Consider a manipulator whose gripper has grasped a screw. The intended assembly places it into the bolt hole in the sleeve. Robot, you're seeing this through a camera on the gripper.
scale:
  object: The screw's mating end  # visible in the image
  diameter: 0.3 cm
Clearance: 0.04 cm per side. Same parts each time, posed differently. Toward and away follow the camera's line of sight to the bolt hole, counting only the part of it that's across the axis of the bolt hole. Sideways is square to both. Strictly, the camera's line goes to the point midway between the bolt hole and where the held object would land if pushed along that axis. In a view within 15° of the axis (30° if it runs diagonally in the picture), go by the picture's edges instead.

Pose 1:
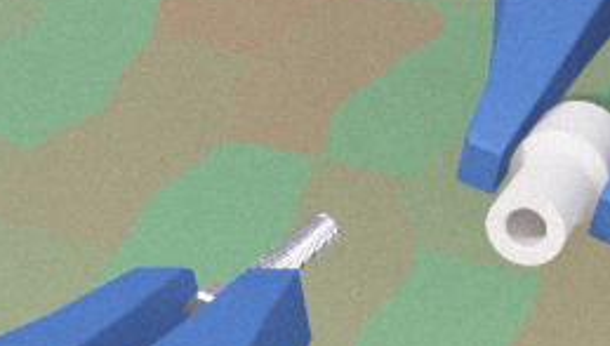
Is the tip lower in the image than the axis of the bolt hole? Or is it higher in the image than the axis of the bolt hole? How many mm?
0.9 mm higher

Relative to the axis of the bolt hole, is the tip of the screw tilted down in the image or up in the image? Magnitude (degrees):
3 degrees up

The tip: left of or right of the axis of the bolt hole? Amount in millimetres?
17.6 mm left

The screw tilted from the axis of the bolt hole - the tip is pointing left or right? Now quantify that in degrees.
7 degrees right

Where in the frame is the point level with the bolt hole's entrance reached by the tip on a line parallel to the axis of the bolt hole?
(334, 218)

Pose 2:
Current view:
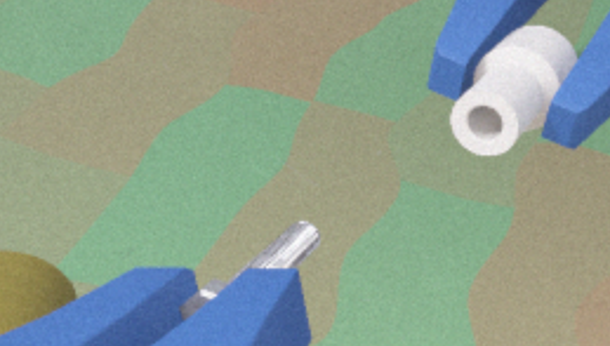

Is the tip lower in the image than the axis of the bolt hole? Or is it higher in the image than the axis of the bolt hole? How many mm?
2.8 mm lower

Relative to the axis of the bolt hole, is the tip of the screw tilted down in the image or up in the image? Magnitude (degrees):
0 degrees

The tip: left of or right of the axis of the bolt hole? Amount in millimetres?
9.7 mm left

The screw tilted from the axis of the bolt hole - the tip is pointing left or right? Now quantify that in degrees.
0 degrees

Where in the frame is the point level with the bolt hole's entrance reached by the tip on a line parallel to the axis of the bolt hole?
(399, 148)

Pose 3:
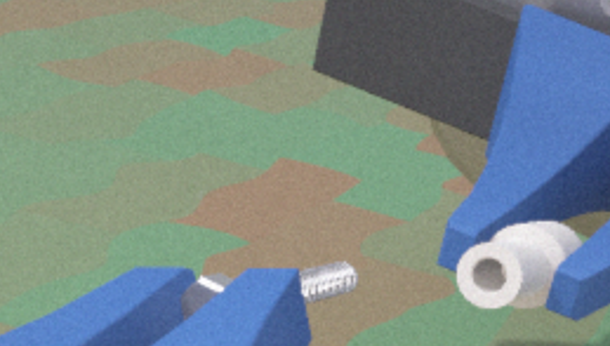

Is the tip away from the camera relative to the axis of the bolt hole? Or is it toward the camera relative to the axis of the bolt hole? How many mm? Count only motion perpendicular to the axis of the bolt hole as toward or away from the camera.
5.3 mm away

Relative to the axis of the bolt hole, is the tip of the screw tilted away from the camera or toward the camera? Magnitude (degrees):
11 degrees toward

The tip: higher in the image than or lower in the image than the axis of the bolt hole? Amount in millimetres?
3.1 mm higher

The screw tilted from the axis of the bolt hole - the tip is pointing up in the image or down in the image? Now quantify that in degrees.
1 degree up

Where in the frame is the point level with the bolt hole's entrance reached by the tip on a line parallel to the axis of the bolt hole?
(436, 259)

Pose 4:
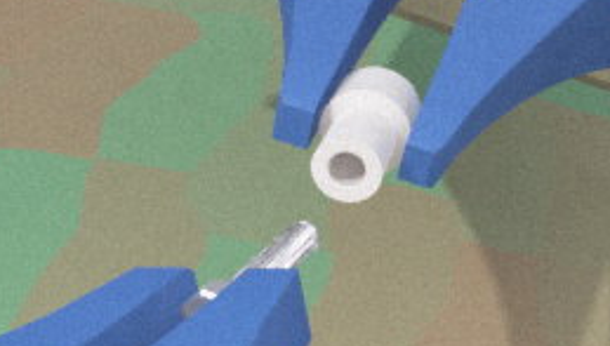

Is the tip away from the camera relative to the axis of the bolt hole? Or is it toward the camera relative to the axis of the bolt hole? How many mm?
1.2 mm toward

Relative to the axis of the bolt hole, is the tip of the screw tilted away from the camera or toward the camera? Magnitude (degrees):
7 degrees toward

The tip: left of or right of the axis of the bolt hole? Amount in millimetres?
0.7 mm left

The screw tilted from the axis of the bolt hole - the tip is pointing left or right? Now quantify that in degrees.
10 degrees right

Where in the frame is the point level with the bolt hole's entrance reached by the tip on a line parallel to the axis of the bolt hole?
(345, 157)

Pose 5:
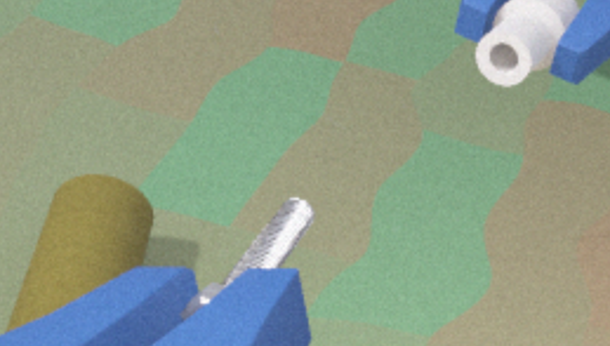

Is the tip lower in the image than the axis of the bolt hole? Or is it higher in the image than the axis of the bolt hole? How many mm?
0.7 mm higher

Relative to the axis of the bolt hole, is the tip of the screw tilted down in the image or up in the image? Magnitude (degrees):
9 degrees up

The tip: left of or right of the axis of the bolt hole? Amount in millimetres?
3.0 mm left

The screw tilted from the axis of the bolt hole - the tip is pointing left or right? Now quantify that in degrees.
0 degrees

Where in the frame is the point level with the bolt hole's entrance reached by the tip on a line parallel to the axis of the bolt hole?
(480, 53)

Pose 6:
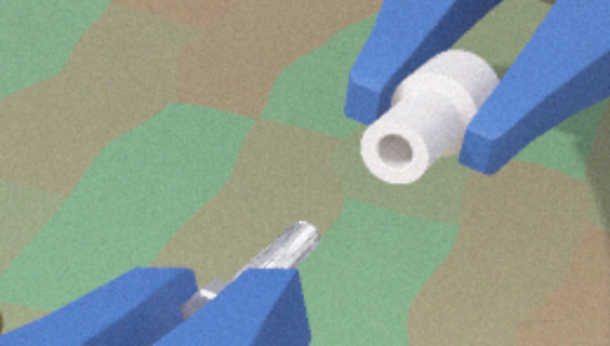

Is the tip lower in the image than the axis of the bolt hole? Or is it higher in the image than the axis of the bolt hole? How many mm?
0.0 mm

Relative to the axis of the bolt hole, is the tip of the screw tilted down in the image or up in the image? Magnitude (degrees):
0 degrees

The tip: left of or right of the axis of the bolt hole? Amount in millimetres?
0.0 mm

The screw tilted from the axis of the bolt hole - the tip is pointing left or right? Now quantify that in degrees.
0 degrees

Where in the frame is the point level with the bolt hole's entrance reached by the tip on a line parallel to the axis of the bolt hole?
(394, 152)

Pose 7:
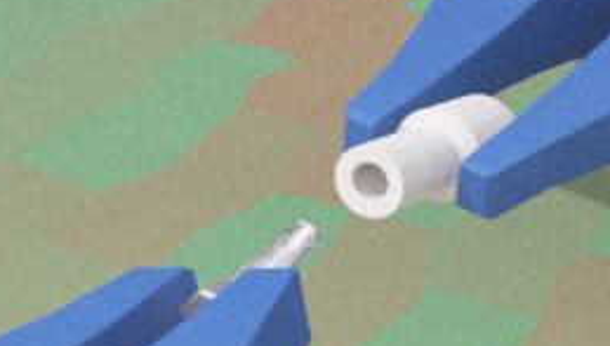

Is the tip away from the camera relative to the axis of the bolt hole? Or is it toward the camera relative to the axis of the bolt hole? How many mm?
1.0 mm away

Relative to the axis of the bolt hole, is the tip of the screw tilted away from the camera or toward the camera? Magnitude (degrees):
6 degrees away

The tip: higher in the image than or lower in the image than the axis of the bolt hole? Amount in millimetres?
2.3 mm lower

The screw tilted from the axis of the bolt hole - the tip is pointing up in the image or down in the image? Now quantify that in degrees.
10 degrees up

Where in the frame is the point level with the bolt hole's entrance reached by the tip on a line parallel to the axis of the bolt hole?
(371, 207)
